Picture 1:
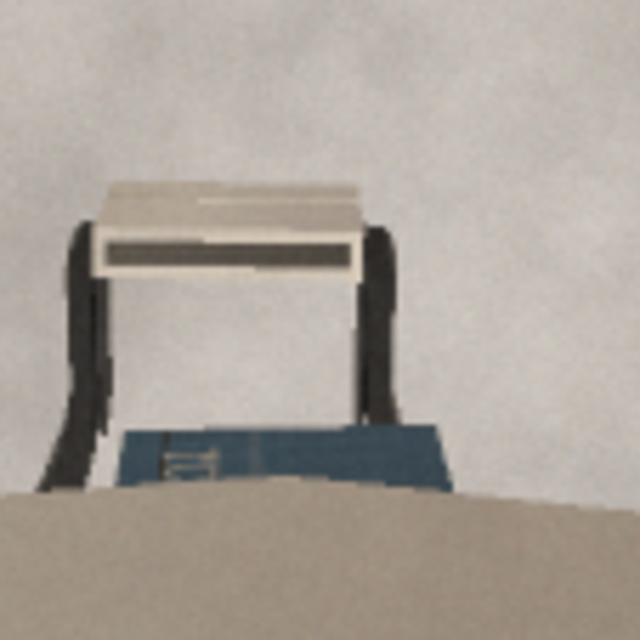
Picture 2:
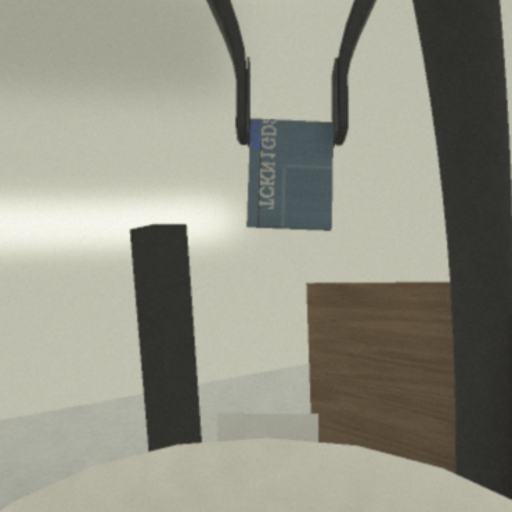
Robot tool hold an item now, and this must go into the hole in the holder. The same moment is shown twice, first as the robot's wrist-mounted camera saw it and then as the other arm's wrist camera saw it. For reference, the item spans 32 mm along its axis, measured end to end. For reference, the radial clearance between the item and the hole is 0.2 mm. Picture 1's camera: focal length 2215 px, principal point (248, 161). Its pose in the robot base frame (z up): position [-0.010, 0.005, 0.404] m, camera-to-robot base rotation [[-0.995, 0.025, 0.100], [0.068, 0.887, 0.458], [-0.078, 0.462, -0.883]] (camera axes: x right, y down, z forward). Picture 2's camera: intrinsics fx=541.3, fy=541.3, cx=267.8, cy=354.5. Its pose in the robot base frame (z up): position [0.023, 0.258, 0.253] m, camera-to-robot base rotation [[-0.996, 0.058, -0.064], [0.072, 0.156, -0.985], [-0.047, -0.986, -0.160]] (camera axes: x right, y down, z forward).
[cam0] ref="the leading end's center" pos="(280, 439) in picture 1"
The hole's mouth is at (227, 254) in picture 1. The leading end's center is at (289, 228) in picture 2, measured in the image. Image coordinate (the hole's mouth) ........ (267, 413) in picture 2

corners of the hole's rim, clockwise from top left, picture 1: (105, 240), (350, 244), (350, 269), (105, 265)
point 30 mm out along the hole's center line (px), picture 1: (216, 337)
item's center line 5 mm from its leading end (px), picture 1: (281, 461)
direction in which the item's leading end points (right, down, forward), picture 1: [0.00, -0.20, 0.98]
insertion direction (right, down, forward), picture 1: [0.02, -0.20, 0.98]
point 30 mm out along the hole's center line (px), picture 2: (268, 306)
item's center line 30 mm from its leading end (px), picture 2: (291, 128)
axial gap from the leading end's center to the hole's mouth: 52.0 mm
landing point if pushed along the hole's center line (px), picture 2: (288, 413)
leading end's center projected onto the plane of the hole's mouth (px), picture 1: (284, 273)
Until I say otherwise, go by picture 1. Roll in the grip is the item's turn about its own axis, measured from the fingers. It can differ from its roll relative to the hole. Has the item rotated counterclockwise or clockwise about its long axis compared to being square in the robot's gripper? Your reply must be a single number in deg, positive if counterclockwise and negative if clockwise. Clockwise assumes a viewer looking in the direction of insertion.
2
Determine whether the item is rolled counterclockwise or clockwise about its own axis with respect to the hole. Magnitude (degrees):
counterclockwise, 2°
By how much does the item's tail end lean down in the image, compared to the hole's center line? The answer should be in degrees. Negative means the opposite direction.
0
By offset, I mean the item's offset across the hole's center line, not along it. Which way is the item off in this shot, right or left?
It's off to the right.
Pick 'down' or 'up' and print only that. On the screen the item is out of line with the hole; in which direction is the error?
down
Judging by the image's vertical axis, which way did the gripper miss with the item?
Down
